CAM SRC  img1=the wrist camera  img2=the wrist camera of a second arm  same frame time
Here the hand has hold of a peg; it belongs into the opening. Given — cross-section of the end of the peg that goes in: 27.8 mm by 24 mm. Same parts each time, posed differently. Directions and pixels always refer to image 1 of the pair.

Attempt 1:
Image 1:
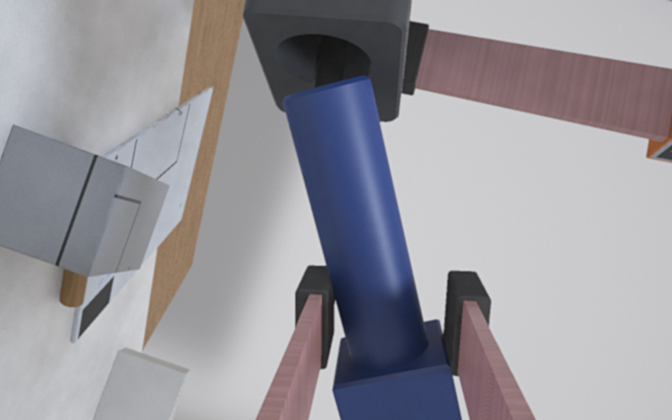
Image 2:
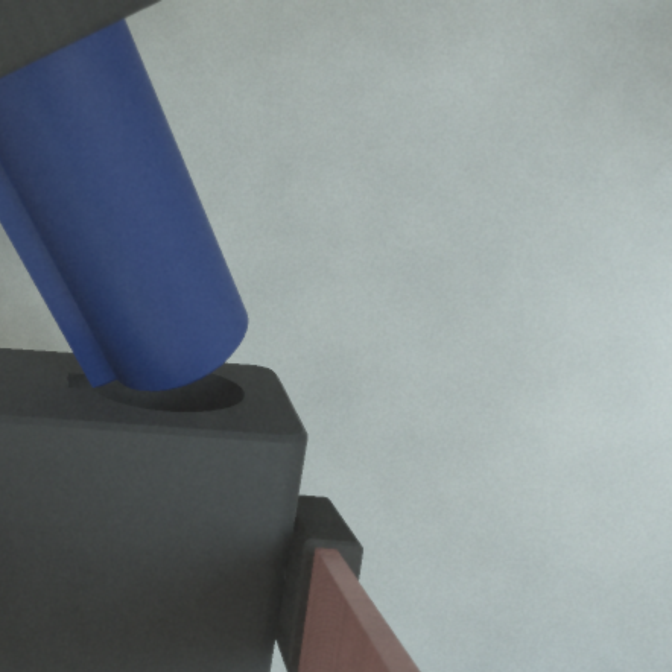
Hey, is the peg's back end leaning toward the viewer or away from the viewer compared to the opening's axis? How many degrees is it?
26° away

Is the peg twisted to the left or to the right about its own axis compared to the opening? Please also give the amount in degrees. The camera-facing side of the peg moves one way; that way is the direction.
2° left

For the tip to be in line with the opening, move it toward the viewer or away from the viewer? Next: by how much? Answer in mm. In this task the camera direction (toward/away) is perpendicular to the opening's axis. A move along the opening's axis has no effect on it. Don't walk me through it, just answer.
1.8 mm away

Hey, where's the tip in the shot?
(325, 85)

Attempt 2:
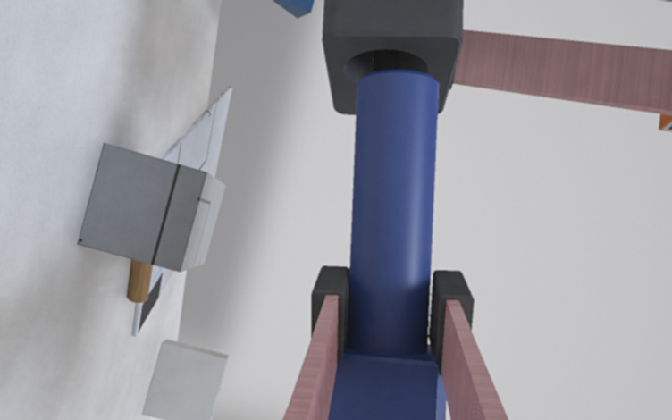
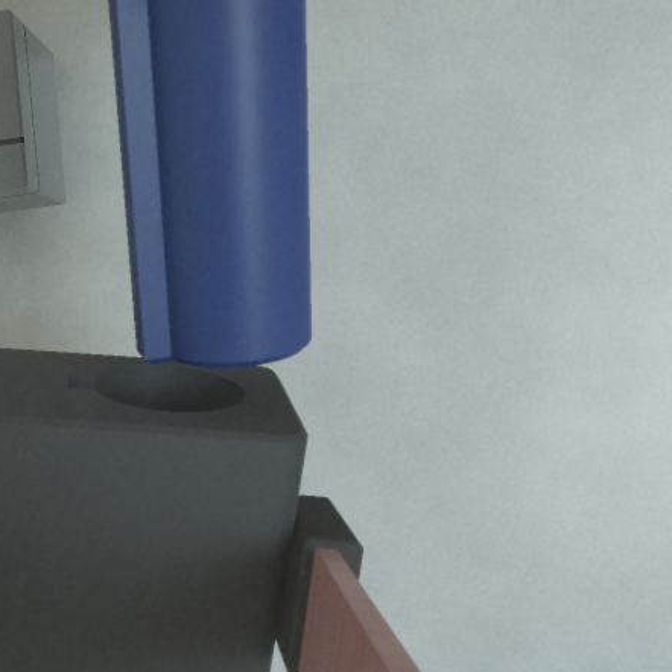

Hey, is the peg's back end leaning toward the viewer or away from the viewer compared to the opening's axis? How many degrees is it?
9° away

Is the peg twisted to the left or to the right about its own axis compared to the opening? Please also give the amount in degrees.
11° left

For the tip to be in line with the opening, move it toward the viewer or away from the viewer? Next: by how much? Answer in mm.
10.3 mm away

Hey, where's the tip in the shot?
(397, 81)
